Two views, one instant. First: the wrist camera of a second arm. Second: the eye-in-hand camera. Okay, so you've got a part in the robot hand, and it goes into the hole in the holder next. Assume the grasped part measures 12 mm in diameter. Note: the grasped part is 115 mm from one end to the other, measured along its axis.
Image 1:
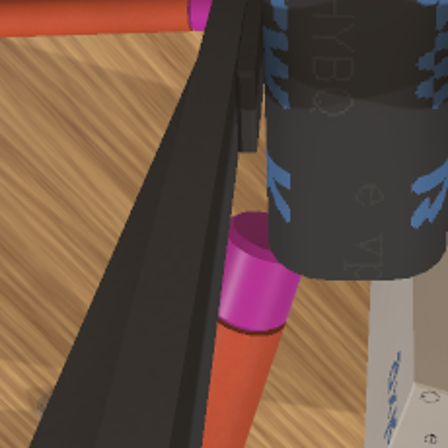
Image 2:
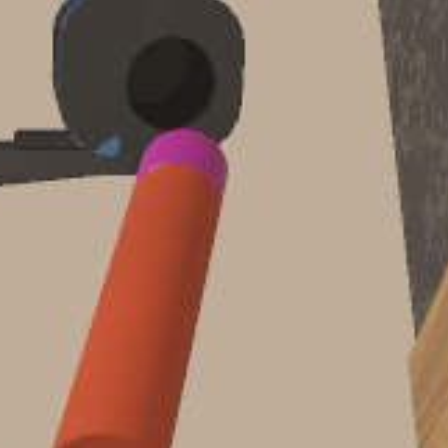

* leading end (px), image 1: [269, 231]
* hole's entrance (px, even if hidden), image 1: [348, 196]
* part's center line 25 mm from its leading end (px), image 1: [214, 396]
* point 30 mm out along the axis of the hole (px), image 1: [346, 376]
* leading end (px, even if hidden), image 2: [185, 167]
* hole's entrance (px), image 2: [171, 84]
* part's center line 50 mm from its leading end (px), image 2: [134, 364]
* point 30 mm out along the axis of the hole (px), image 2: [195, 107]
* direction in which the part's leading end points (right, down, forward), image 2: [0.21, -0.62, 0.76]
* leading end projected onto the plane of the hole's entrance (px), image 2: [179, 160]
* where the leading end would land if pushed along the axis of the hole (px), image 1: [268, 188]

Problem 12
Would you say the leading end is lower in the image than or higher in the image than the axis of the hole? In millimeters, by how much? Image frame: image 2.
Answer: lower, 10.4 mm

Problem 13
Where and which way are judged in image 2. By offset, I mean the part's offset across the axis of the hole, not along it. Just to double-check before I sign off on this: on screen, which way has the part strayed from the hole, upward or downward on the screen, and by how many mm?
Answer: Downward, 10.4 mm

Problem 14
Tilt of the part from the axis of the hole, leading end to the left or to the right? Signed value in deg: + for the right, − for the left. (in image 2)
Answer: 12

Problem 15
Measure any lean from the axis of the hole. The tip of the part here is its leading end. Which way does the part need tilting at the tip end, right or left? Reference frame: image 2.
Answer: Left

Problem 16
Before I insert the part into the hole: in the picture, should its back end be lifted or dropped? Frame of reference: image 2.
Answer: Lifted

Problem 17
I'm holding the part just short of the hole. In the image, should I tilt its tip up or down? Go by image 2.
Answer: Down
